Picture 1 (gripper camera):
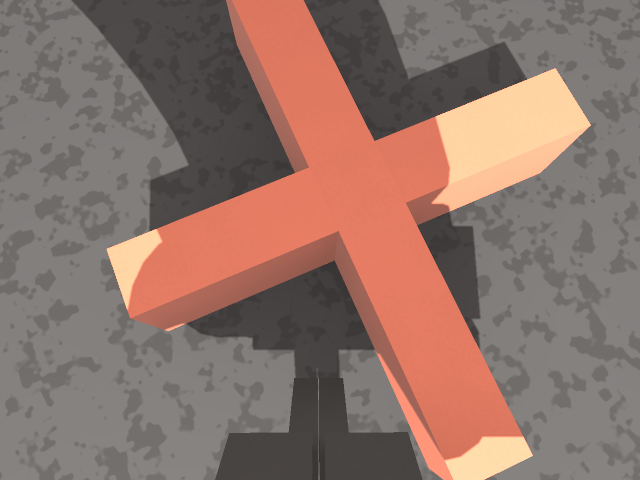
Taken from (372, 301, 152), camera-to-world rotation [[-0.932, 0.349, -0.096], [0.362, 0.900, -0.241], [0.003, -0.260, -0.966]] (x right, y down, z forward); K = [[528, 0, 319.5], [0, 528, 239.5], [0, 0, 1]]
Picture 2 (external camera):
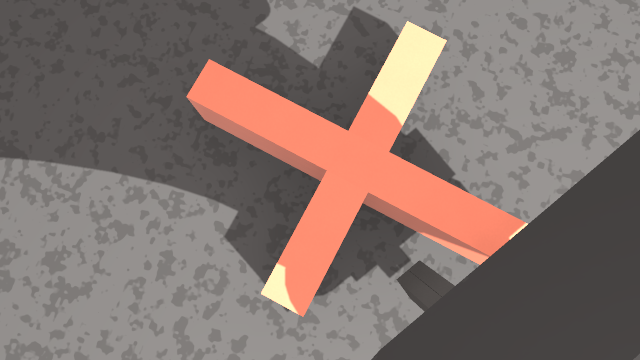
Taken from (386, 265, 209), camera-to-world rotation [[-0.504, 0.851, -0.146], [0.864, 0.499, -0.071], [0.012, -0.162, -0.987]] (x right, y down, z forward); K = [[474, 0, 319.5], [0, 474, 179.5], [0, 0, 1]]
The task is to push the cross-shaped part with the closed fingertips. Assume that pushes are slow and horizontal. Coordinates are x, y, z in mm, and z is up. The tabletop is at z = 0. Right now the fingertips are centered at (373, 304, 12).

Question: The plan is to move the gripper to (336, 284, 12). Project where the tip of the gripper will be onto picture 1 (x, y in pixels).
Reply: (419, 270)

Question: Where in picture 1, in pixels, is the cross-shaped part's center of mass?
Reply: (352, 205)

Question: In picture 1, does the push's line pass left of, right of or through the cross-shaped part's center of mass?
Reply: Right of it

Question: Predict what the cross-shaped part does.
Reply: It slides, and turns counterclockwise by about 20° (seen from above).

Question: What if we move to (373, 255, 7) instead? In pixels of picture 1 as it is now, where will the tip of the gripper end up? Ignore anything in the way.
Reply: (256, 227)
